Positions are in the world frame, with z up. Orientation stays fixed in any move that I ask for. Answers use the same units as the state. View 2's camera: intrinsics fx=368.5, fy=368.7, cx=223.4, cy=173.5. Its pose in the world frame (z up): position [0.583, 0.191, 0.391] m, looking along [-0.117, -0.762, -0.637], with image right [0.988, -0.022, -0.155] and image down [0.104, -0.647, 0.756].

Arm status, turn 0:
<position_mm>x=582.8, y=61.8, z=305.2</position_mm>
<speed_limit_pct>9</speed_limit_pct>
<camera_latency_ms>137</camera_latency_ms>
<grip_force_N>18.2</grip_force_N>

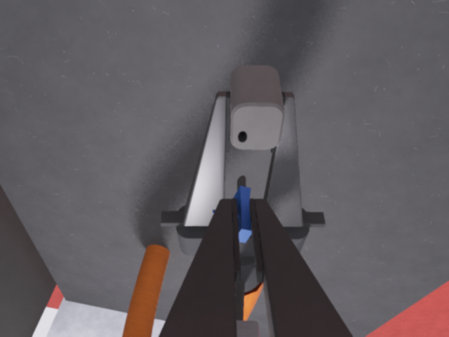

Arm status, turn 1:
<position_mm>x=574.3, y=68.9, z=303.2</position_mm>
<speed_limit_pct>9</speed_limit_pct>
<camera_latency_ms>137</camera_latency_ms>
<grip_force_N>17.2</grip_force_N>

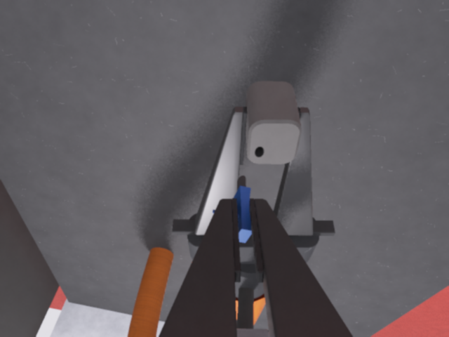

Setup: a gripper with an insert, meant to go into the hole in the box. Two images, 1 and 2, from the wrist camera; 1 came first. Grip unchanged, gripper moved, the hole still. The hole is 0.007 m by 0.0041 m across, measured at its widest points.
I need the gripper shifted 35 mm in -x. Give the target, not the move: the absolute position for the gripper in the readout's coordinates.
x=539.3, y=68.9, z=303.2
